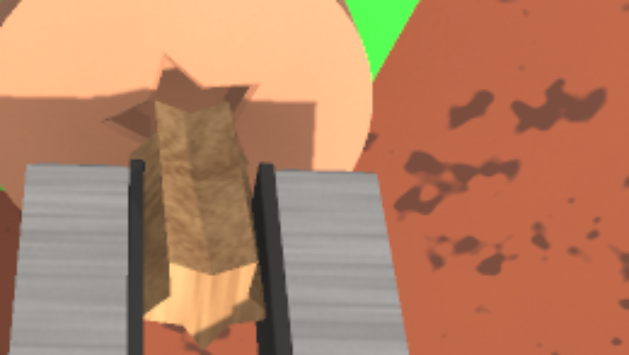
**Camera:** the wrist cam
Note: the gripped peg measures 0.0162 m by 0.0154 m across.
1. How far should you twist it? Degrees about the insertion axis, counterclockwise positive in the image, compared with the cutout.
-18
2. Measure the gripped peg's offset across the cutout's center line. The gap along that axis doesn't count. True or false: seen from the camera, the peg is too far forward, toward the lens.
False
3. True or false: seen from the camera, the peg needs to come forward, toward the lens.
True
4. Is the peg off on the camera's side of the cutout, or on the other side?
the other side
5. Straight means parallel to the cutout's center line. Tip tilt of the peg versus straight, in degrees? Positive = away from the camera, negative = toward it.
-5°
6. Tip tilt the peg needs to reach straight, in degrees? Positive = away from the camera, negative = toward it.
+5°
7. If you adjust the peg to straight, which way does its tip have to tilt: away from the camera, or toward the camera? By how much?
Away from the camera, 5 degrees
